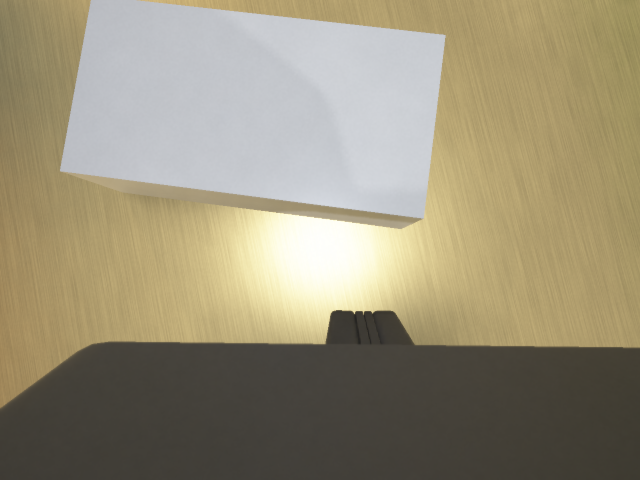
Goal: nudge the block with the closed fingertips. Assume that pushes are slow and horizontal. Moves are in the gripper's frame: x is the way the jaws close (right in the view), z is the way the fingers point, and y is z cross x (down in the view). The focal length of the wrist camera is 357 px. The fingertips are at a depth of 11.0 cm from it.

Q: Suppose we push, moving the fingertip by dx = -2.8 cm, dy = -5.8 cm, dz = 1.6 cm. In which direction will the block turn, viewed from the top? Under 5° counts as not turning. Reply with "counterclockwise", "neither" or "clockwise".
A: counterclockwise

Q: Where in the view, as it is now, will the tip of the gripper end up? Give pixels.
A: (275, 137)

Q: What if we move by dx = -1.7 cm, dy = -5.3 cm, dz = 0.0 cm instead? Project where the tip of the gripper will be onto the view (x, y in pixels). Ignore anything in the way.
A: (304, 150)

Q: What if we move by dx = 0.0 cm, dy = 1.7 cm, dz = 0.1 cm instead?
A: (361, 378)

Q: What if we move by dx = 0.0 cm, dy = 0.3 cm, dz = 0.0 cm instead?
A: (362, 337)
